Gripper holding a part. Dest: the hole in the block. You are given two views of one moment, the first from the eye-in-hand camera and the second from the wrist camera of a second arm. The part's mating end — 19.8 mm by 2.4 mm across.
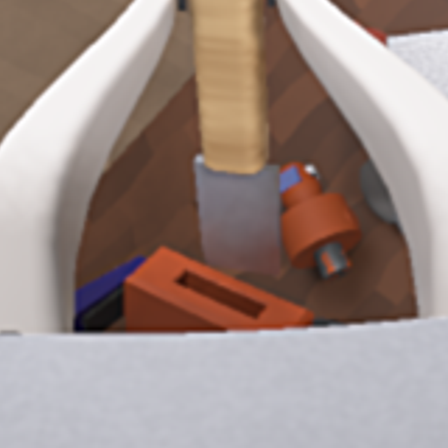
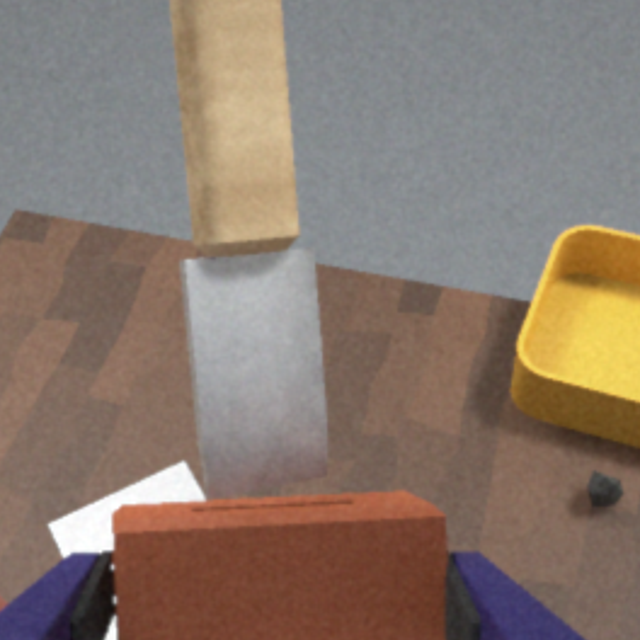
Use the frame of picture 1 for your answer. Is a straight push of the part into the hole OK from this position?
Not yet. Swing the part's back end 6° right and 3° away from the camera, pivoting on its leading end. Twist it 14° clockwise, as seen from its back end. Move the part 4.9 mm left and 8.5 mm toward the camera. Then slide it straight in.
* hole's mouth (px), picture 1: [220, 292]
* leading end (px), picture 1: [242, 268]
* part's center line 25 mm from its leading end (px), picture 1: [238, 194]
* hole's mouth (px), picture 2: [275, 503]
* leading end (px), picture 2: [268, 486]
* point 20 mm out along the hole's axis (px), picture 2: [272, 360]
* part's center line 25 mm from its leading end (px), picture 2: [253, 318]
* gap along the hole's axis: 1.1 mm
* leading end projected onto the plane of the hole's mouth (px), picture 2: [268, 494]
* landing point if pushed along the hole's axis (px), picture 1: [242, 271]
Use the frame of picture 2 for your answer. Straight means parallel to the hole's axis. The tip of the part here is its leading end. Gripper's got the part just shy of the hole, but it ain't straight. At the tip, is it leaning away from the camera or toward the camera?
Away
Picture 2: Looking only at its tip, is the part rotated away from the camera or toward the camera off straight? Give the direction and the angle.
Away from the camera, 6°
